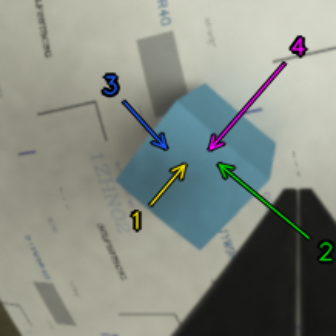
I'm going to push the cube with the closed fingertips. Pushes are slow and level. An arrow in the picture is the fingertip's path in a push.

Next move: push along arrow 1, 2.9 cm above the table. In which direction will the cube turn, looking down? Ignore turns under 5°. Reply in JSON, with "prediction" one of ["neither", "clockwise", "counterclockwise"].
{"prediction": "clockwise"}
